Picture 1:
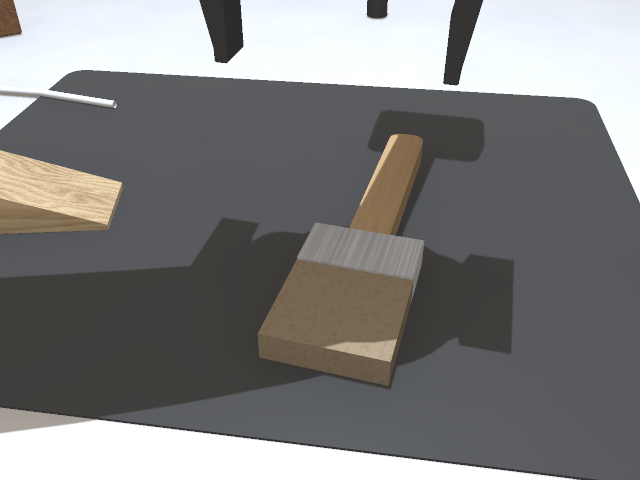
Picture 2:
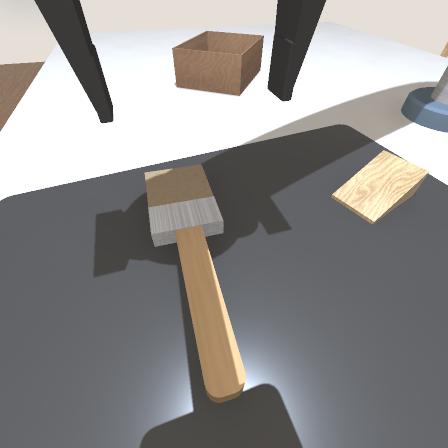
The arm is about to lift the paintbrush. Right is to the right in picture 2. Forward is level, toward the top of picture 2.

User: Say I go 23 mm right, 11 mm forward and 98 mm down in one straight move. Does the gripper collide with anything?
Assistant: Yes
